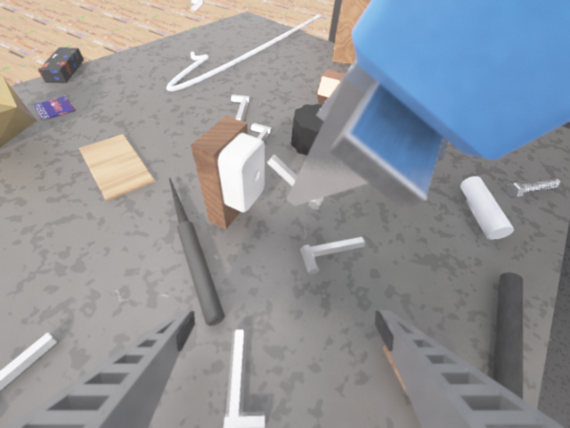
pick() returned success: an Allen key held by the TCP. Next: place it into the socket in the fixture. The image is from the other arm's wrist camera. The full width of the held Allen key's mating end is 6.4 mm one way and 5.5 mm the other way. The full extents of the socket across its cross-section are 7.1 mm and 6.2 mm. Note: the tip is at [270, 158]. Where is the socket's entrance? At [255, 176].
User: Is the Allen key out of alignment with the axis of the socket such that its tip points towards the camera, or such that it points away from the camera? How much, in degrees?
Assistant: towards, 23 degrees
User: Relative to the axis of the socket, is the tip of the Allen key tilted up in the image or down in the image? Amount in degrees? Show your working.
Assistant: Tip at [270, 158]
30 mm back along its center line: [312, 198]
If it were straight, that would be at [324, 180]
The difference has a component of 21.1 px down in the image
At about 2.0 px/mm, that's 21.1 / 2.0 = 10.6 mm
Its tail end leans asin(10.6 / 30) = 21° that way, so its tip points up in the image
Answer: up, 21 degrees
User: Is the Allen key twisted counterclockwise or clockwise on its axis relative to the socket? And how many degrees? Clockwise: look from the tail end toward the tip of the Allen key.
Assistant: Unclear from this view: somewhere between 4 degrees clockwise and 33 degrees counterclockwise. A closer look or another angle would help.
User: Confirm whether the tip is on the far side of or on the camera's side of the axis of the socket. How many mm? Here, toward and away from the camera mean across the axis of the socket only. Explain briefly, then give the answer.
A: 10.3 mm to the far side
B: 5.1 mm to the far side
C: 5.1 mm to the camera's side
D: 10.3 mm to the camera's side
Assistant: Tip at [270, 158], socket at [255, 176]
Gap along the axis ≈ 1.8 mm
Pushed straight in, it lands at [267, 157]
Its miss has a component of 3.8 px away from the camera
Scale that way ≈ 0.75 px/mm
Offset = 3.8 / 0.75 = 5.1 mm
Answer: B
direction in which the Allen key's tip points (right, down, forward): [-0.73, -0.66, -0.19]
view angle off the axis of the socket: 68 degrees
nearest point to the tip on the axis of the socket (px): [259, 177]
